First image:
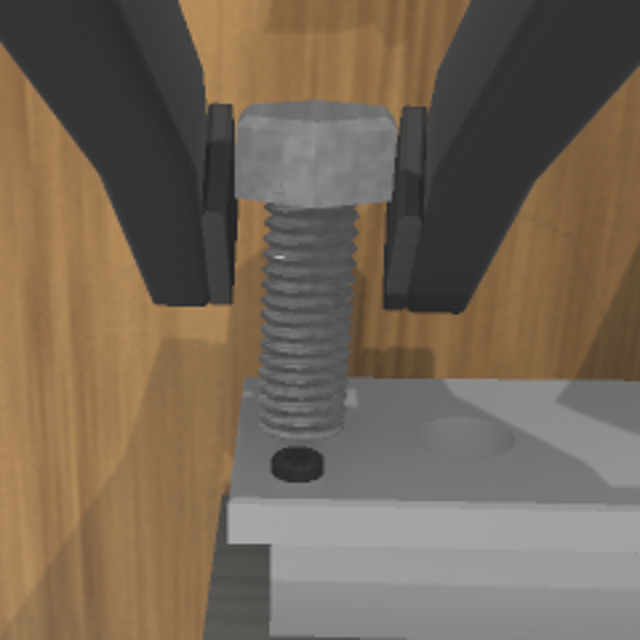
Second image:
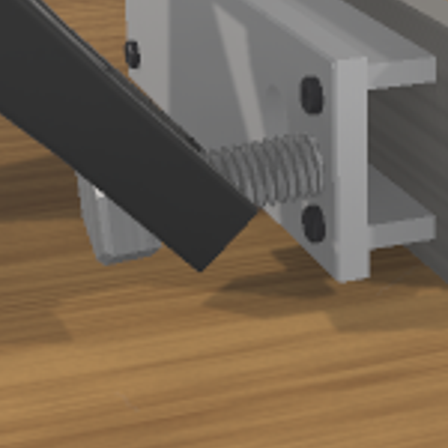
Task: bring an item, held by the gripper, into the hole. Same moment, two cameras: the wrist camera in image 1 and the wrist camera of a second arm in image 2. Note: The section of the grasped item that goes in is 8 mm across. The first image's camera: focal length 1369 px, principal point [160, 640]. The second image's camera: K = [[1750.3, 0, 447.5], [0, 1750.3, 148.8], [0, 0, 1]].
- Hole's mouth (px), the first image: [463, 437]
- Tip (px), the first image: [300, 426]
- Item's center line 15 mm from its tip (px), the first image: [309, 255]
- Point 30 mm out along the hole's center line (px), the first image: [500, 71]
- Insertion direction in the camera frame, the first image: [0.03, 0.84, 0.54]
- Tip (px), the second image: [313, 163]
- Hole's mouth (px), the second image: [276, 120]
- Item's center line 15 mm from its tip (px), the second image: [189, 188]
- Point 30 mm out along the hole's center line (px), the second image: [31, 151]
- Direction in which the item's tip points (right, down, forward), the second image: [0.91, -0.19, 0.36]
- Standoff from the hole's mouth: 0.4 mm
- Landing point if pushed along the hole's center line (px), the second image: [317, 162]
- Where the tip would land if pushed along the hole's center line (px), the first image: [300, 430]

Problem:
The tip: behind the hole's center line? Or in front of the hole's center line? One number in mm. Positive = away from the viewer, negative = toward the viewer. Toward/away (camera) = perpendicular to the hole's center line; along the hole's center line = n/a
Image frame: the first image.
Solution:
0.1

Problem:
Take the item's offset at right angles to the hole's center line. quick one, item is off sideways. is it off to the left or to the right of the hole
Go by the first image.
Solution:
to the left

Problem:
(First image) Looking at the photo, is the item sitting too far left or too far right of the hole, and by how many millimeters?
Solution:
Too far left, 14.2 mm

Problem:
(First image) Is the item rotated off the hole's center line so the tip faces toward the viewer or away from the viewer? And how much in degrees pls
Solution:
Toward, 4°

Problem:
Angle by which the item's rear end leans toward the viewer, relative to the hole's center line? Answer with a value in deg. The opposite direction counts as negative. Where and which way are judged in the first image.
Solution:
-4
